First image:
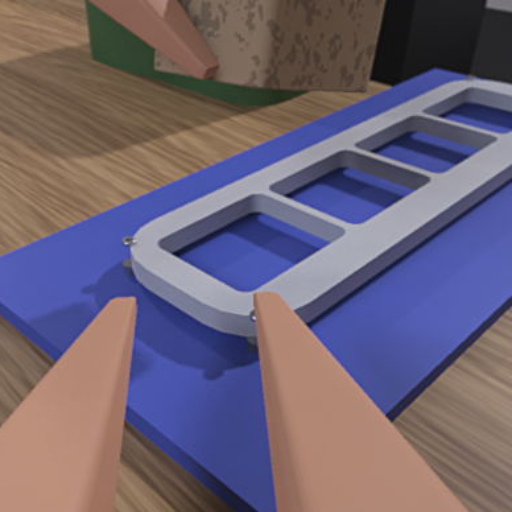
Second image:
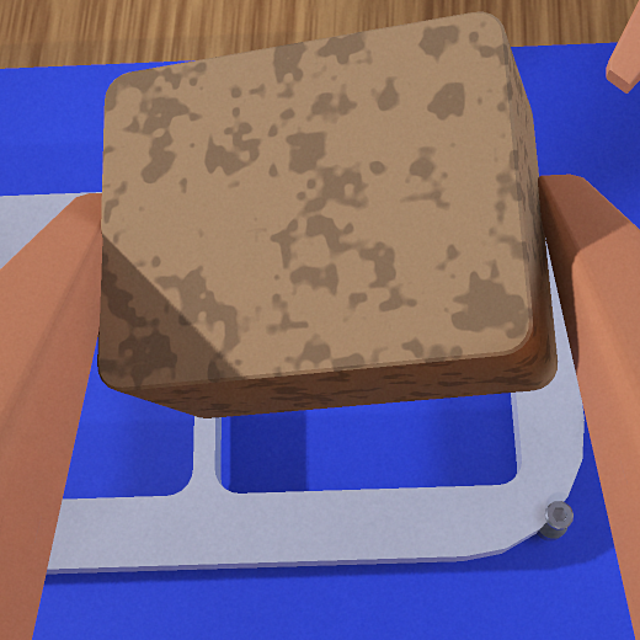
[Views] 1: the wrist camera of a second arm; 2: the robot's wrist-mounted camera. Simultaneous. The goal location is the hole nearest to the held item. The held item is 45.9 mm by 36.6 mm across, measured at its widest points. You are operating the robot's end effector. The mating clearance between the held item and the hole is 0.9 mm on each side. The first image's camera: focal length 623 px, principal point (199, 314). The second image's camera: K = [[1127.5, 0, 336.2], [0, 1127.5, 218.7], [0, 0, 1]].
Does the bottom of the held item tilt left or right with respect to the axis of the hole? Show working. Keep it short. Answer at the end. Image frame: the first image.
Bottom at (262, 81)
10 mm back along its center line: (268, 39)
If it were straight, that would be at (264, 40)
The difference has a component of 4.0 px right
At about 4.03 px/mm, that's 4.0 / 4.03 = 1.0 mm
Its rear end leans asin(1.0 / 10) = 6° that way, so its bottom points left
Answer: left
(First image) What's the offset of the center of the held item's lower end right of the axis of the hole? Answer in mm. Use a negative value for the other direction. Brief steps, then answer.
Bottom at (262, 81), hole at (252, 237)
Gap along the axis ≈ 46.7 mm
Pushed straight in, it lands at (255, 238)
Its miss has a component of 3.1 px right
Scale that way ≈ 3.3 px/mm
Offset = 3.1 / 3.3 = 0.9 mm
Answer: +0.9
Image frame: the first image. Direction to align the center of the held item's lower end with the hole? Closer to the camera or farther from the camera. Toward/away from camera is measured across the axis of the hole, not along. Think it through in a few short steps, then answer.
The first image: bottom at (262, 81), hole at (252, 237)
The second image: bottom at (357, 256), hole at (364, 368)
Let g be the gap along the axis, d the offset away from the first image's camera, and s the offset to the right in the first image
s ≈ 0.9 mm
In the first image it looks 39.8 mm out along the axis: 0.86 g + 0.51 d = 39.8
In the second image it looks 0.0 mm across the axis (right is positive): -0.78 d - 0.63 s = 0.0
Solving: g = 46.7 mm, d = -0.7 mm
Answer: farther
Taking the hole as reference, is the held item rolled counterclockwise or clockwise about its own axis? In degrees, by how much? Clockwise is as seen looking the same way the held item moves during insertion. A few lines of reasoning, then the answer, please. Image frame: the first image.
Across its bottom, its midline runs from (212, 73) to (321, 91)
Matched to the hole, that would run from (212, 73) to (321, 91)
So it's rolled about 0°
Answer: 0°
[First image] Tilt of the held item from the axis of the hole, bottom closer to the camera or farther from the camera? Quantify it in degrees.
14° closer
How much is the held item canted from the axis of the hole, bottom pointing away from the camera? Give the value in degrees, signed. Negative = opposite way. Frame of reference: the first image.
-14
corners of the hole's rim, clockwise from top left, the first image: (151, 243), (257, 191), (350, 231), (246, 296)
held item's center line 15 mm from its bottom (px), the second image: (321, 222)
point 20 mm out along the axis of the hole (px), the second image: (362, 331)
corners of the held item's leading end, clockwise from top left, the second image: (185, 145), (530, 92), (560, 388), (185, 420)
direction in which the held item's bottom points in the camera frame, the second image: [0.28, 0.29, 0.91]
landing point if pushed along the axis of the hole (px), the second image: (364, 360)
